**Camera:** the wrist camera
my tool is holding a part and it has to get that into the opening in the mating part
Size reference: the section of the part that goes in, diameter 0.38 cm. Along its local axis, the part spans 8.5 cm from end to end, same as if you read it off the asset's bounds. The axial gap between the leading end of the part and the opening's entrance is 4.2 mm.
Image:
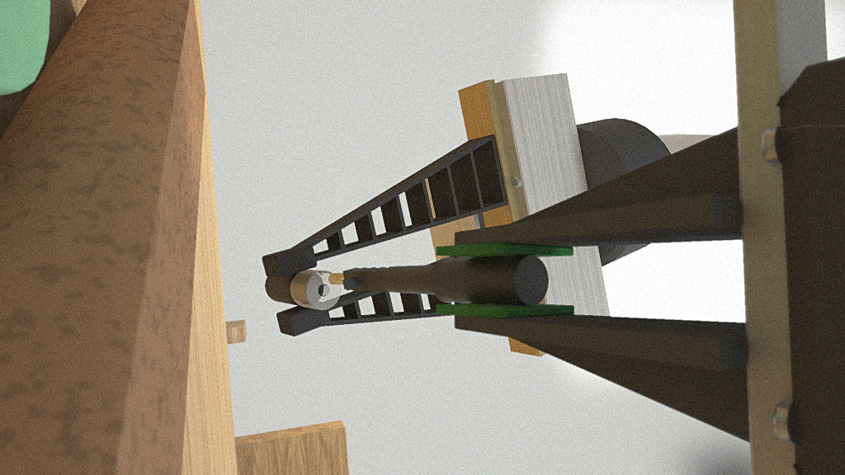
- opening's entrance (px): (323, 290)
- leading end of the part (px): (333, 278)
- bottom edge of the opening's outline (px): (323, 296)
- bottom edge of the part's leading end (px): (332, 284)
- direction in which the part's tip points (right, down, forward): [-0.60, 0.05, 0.80]
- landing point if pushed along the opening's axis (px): (327, 278)
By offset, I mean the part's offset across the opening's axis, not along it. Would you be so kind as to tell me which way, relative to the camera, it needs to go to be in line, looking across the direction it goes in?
Toward the camera
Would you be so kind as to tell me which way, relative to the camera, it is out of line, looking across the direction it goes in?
Away from the camera
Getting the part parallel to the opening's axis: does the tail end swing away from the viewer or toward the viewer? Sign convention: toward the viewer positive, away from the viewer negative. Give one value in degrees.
+1.3
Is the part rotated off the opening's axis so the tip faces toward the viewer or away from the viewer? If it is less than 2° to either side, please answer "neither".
neither
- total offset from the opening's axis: 4 mm
